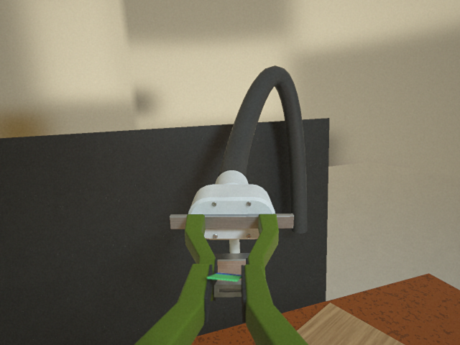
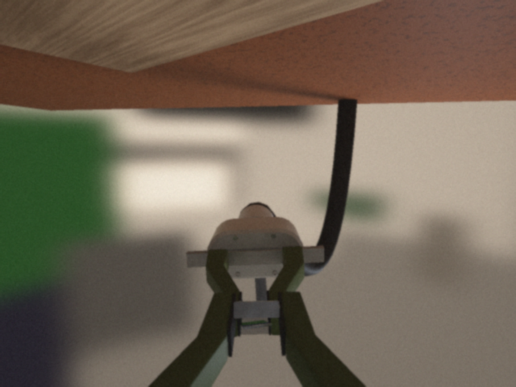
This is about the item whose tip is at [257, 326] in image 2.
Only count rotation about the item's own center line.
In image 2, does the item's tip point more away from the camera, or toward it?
Toward

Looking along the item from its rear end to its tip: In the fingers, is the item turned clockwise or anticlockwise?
Clockwise
